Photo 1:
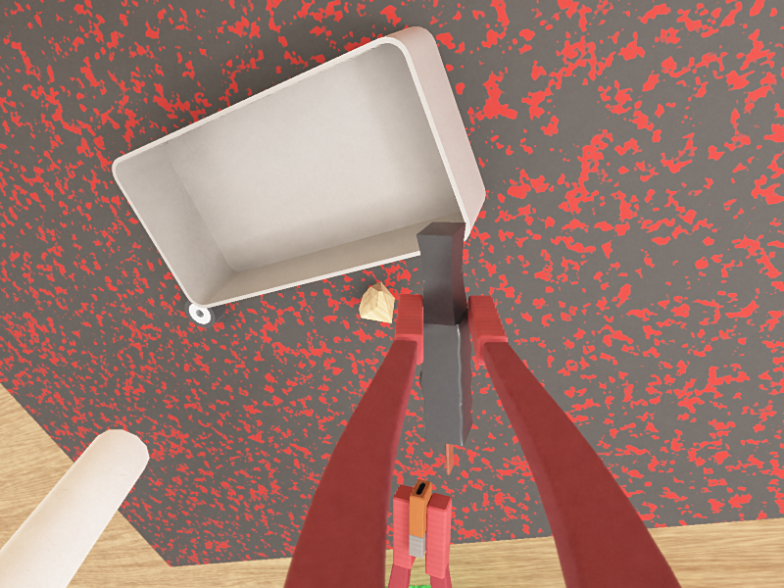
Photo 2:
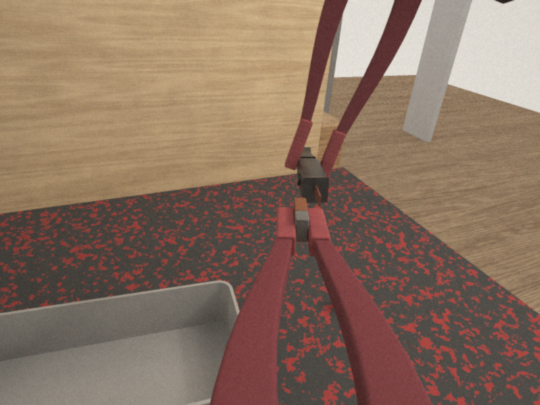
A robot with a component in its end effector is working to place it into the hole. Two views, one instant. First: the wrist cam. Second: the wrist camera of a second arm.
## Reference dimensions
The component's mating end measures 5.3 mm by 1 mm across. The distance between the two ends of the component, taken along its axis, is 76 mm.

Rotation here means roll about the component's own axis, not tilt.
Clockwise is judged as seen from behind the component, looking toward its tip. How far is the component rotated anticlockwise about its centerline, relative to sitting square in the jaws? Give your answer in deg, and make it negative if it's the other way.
-18
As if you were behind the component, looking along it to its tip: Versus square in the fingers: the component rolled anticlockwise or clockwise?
clockwise
